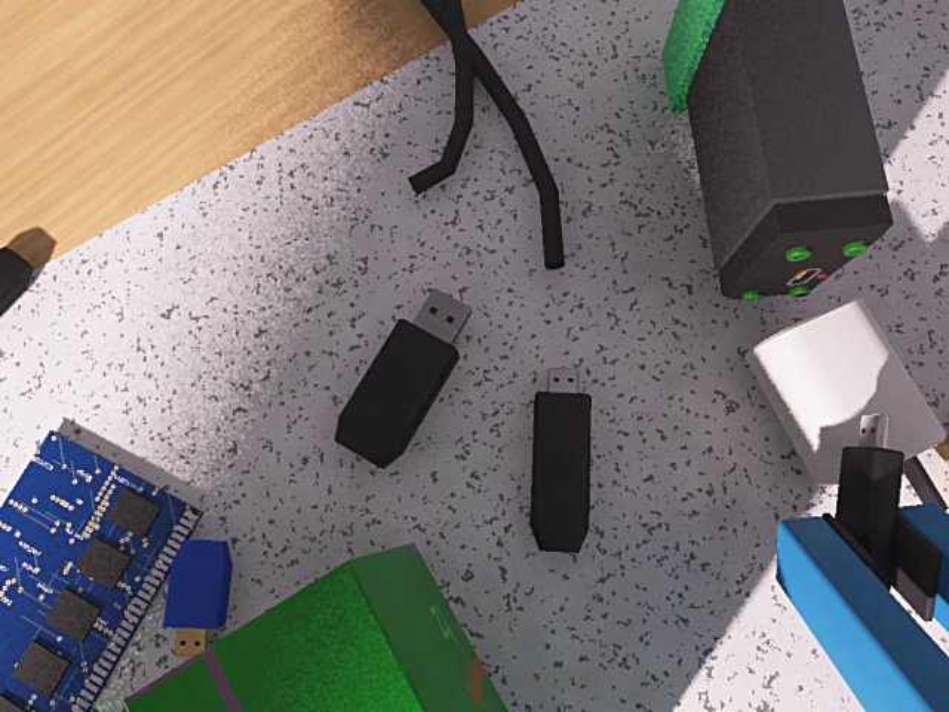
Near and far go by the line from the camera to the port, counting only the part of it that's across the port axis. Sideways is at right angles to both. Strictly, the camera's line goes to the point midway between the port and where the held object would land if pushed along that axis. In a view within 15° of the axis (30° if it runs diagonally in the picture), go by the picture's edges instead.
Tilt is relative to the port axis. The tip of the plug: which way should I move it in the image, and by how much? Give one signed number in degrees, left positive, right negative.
16°
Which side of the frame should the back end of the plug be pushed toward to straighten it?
Right
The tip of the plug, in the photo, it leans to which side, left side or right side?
right
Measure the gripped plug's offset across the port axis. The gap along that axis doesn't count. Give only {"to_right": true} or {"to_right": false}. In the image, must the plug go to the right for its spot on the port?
{"to_right": false}
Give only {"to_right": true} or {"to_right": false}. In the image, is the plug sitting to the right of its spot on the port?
{"to_right": true}
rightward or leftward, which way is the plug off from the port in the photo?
rightward
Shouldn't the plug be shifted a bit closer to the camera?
No
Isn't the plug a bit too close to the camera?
Yes
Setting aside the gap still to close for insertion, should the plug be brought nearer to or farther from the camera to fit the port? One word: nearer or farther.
farther
